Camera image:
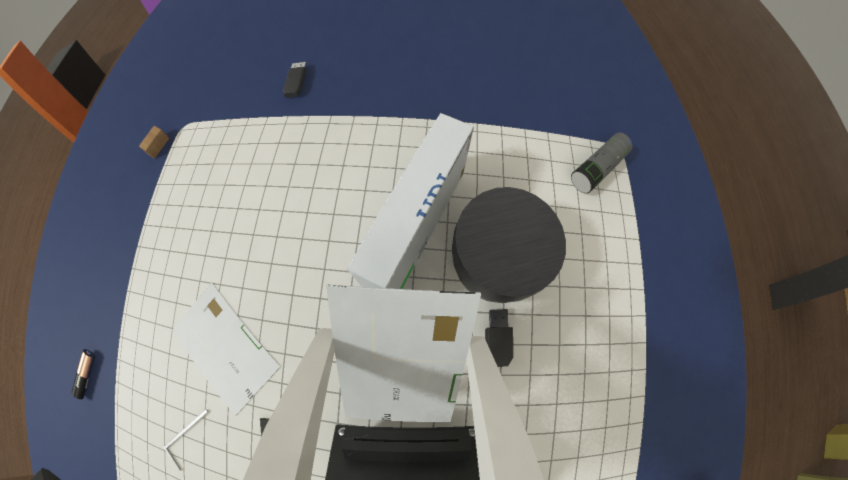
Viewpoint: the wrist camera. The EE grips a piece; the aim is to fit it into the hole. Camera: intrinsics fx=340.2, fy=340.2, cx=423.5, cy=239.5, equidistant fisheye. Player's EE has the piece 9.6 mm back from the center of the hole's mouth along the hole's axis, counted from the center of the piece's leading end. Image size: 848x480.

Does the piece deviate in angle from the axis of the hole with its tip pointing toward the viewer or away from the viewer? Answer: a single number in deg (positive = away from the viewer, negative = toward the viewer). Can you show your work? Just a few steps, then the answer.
Tip at (397, 420)
50 mm back along its center line: (400, 358)
If it were straight, that would be at (392, 352)
The difference has a component of 6.3 px toward the viewer
At about 1.66 px/mm, that's 6.3 / 1.66 = 3.8 mm
Its rear end leans asin(3.8 / 50) = 4° that way, so its tip points away from the viewer
Final answer: +4
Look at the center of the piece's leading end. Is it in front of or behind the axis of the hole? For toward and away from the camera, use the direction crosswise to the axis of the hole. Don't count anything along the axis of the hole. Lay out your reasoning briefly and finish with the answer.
Tip at (397, 420), hole at (406, 441)
Gap along the axis ≈ 9.6 mm
Pushed straight in, it lands at (398, 430)
Its miss has a component of 11.3 px away from the viewer
Scale that way ≈ 1.53 px/mm
Offset = 11.3 / 1.53 = 7.4 mm
Final answer: Behind
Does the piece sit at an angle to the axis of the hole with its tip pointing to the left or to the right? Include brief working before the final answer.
Tip at (397, 420)
50 mm back along its center line: (400, 358)
If it were straight, that would be at (392, 352)
The difference has a component of 7.6 px to the right
At about 2.42 px/mm, that's 7.6 / 2.42 = 3.1 mm
Its rear end leans asin(3.1 / 50) = 4° that way, so its tip points to the left
Final answer: Left
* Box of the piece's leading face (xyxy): [348, 416, 447, 422]
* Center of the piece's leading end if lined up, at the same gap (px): (405, 431)
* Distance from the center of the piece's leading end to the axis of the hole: 8.1 mm
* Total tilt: 6°
